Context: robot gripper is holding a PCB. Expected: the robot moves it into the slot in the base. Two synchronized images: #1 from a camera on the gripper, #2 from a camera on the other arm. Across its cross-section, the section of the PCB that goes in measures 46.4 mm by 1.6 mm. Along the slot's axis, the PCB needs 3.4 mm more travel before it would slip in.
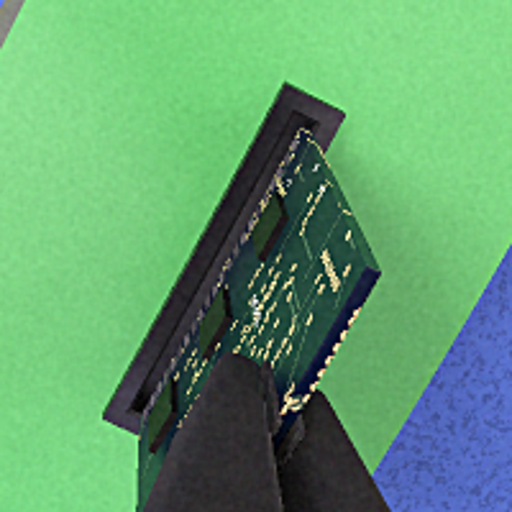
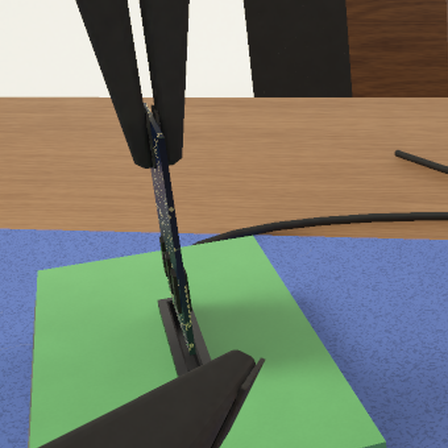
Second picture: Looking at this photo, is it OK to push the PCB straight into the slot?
Yes. It's lined up and straight, so slide it straight in.
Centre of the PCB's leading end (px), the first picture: [223, 279]
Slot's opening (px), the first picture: [221, 273]
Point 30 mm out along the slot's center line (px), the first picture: [232, 357]
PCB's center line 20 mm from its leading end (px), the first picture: [231, 333]
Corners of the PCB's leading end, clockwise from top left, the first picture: [299, 127], [310, 133], [151, 420], [140, 415]
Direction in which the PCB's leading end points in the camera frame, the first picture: [0.00, -0.13, 0.99]
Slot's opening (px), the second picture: [183, 332]
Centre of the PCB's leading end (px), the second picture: [181, 320]
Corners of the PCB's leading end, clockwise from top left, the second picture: [169, 292], [175, 291], [196, 354], [189, 355]
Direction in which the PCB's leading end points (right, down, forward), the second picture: [0.04, 0.94, 0.34]
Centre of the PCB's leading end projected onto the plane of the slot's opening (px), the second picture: [183, 331]
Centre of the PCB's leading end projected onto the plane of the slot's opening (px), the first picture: [222, 271]
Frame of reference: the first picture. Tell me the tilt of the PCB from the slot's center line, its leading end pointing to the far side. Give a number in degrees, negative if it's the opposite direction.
0
